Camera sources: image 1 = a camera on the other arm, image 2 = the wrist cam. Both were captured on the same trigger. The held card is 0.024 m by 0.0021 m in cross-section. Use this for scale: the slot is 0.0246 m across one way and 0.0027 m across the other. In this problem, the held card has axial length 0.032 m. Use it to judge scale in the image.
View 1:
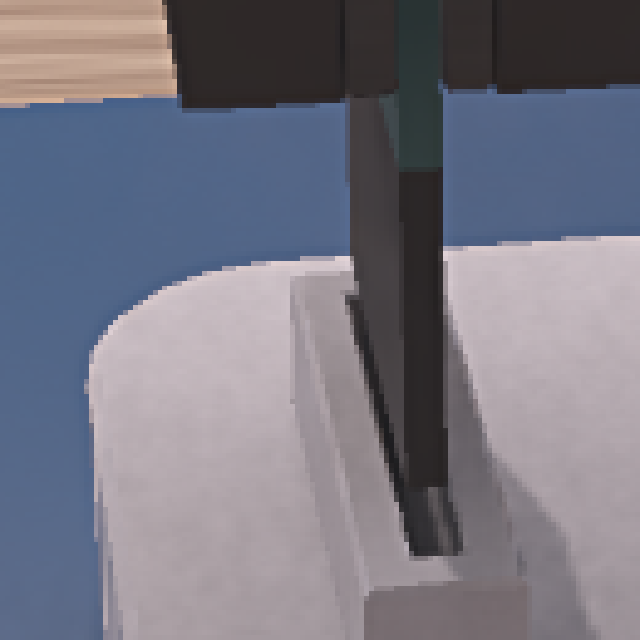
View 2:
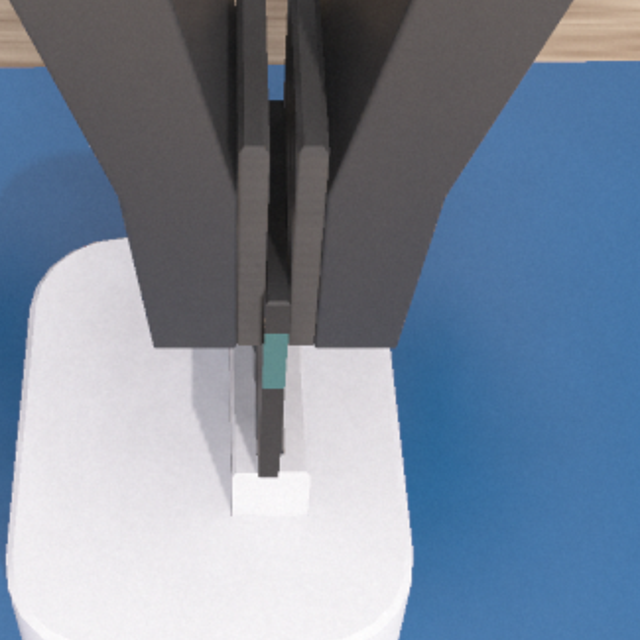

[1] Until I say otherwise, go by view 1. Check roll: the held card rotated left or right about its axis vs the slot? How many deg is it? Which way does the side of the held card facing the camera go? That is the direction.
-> 1 degree left
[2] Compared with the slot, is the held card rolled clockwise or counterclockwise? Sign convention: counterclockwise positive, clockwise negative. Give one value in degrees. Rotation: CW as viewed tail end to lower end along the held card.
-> -1
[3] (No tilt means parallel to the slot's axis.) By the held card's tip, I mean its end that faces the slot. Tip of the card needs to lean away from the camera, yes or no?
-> Yes
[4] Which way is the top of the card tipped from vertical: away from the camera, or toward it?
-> away
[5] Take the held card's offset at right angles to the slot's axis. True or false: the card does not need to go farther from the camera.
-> True
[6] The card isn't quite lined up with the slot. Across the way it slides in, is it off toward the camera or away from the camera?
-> away
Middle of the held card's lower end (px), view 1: (396, 369)
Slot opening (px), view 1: (403, 417)
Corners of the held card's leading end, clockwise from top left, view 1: (350, 260), (388, 258), (447, 489), (405, 492)
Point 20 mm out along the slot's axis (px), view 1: (399, 77)
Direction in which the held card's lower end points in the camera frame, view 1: [-0.04, 0.83, 0.55]
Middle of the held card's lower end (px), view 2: (266, 380)
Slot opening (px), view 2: (266, 357)
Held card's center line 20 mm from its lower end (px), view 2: (271, 272)
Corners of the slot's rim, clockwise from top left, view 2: (251, 271), (274, 271), (283, 452), (258, 453)
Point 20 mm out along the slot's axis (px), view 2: (271, 242)
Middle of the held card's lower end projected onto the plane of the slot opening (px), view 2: (266, 383)
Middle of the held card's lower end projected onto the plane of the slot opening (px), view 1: (396, 380)
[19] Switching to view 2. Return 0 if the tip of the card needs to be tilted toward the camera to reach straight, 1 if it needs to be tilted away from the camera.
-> 0
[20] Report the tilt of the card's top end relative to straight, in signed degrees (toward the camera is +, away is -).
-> +3°
